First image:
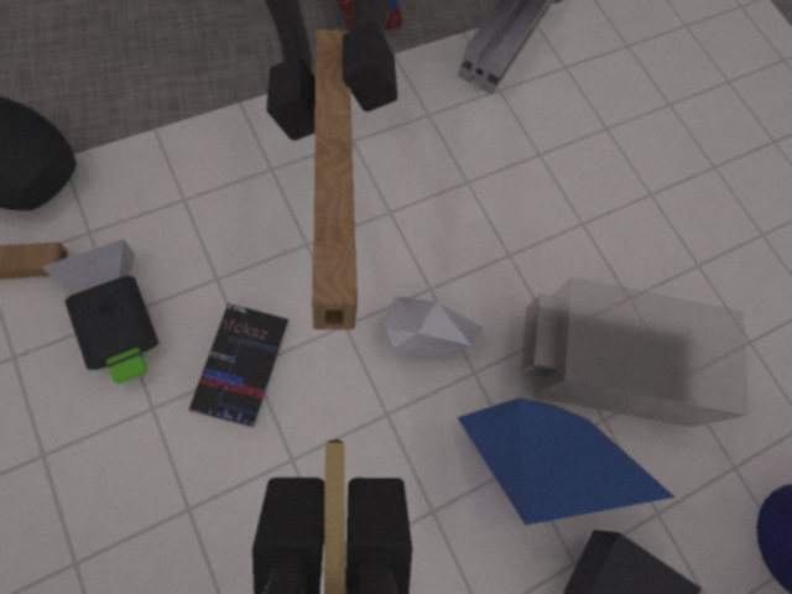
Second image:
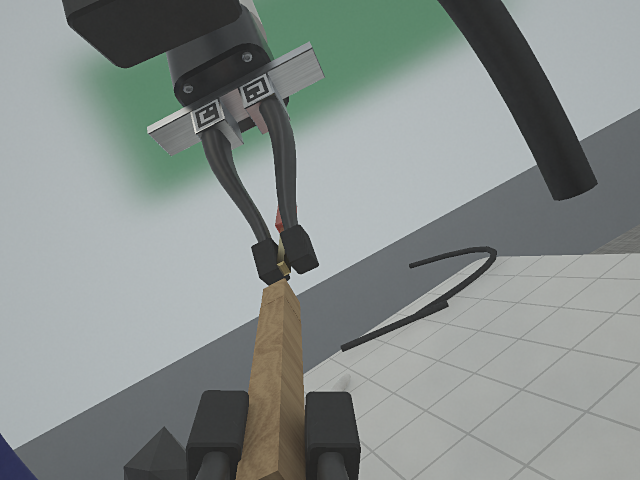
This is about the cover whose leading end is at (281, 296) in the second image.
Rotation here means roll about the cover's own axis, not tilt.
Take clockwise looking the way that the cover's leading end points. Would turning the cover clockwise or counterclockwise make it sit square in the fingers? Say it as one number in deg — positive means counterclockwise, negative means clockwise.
-31
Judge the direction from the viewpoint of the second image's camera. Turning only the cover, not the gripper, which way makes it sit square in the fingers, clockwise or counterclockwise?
Clockwise
